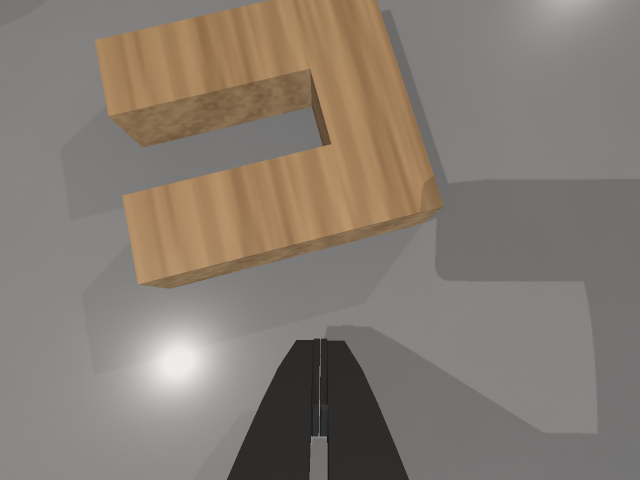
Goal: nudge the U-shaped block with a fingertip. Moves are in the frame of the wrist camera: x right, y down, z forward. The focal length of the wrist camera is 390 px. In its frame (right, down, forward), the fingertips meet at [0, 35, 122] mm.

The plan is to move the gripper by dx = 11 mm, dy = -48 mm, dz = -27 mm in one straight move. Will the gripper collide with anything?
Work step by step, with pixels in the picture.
Path of the gripper's tip: [320, 351] to [364, 184]
Height above the table: 19 mm to 54 mm
Nothing is in the way.
Answer: No.

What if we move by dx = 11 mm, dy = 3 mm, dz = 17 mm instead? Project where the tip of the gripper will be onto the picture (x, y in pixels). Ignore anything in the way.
[351, 347]

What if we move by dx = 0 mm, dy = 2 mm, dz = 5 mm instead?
[319, 354]
